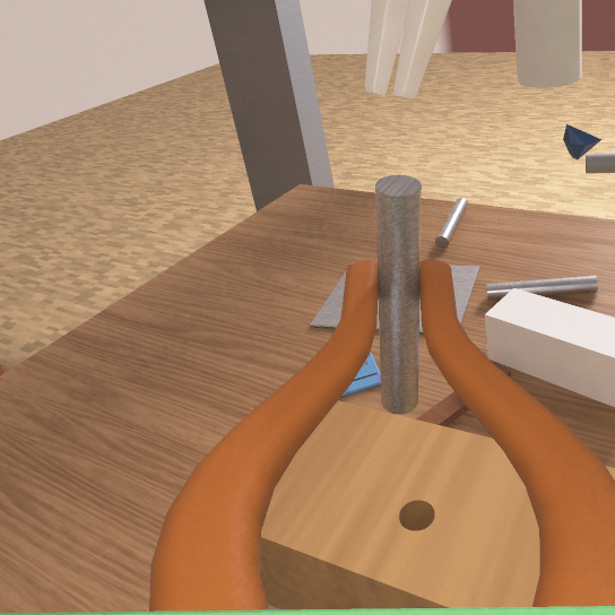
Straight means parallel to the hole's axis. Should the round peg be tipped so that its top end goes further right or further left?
left

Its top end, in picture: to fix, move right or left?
left

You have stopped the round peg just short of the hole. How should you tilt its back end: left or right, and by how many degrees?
Left, 6°

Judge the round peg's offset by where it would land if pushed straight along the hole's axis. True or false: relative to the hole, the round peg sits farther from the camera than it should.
False

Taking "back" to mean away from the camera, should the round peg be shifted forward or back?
back

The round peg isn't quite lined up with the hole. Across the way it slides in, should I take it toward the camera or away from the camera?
away

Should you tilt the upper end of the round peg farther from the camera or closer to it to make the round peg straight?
farther
